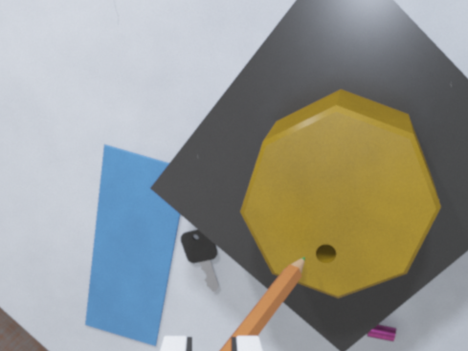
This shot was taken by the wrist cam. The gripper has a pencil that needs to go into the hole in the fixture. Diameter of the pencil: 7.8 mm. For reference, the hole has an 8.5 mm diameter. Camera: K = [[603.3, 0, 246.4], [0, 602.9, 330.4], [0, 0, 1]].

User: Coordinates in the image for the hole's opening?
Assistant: (325, 253)

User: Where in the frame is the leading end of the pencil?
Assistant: (304, 257)

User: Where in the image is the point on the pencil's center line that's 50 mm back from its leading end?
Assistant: (253, 323)

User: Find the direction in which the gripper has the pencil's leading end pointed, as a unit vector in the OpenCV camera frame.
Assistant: [0.42, -0.55, 0.72]

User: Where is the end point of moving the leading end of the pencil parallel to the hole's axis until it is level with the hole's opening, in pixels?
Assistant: (305, 251)

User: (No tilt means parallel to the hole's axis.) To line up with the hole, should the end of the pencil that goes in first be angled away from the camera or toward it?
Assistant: away

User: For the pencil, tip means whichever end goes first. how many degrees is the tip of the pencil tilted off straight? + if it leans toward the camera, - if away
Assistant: +8°

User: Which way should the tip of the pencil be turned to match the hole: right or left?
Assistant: Left

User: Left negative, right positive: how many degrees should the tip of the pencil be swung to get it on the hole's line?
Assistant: -14°
